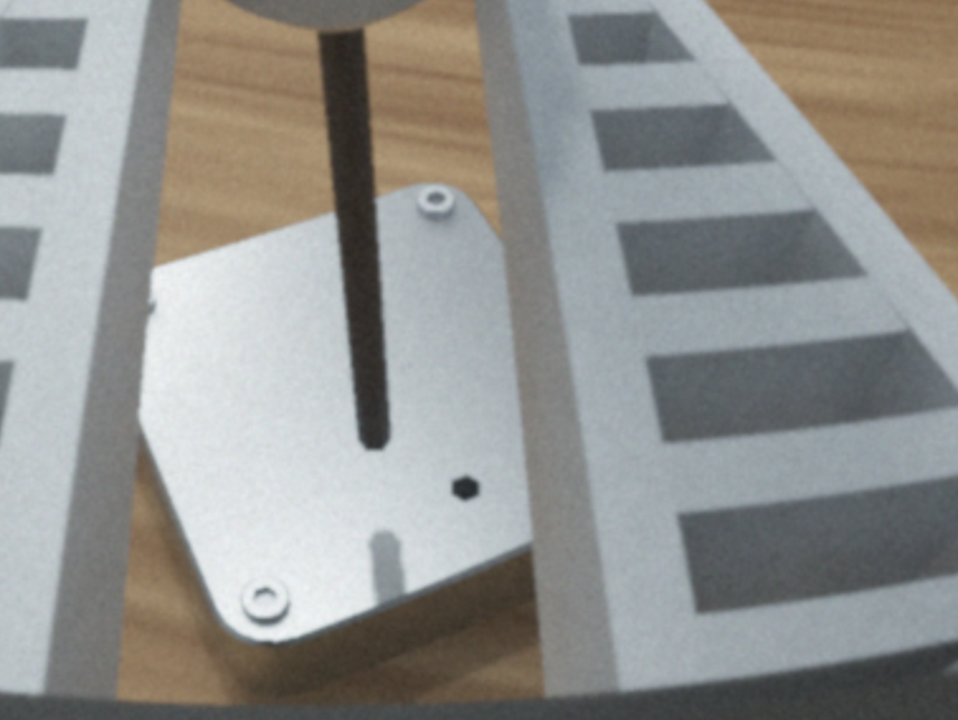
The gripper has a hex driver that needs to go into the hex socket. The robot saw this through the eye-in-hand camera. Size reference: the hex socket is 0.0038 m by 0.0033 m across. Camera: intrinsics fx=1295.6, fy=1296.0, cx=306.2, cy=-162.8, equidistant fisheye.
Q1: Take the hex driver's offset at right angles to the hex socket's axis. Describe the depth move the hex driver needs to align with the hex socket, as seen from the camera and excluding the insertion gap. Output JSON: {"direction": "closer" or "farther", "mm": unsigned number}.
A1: {"direction": "farther", "mm": 2.3}
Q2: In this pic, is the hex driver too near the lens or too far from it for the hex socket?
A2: Too near
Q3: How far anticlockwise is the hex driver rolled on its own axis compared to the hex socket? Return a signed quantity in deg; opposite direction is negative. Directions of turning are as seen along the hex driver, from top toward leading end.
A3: -23
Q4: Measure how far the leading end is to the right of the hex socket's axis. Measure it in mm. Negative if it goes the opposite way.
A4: -9.9
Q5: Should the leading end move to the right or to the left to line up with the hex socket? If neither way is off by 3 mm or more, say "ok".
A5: right
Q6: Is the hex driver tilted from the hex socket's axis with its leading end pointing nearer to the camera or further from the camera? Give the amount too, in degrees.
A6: further, 1°
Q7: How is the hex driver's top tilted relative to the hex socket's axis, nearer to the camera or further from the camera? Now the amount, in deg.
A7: nearer, 1°
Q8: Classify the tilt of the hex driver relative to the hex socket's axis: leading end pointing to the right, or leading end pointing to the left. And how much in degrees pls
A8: right, 2°
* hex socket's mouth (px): (465, 488)
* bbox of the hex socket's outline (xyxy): [450, 475, 480, 501]
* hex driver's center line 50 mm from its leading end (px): (346, 92)
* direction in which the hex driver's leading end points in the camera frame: [0.08, 0.85, 0.53]
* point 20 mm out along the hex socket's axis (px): (475, 389)
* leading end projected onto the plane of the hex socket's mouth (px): (374, 502)
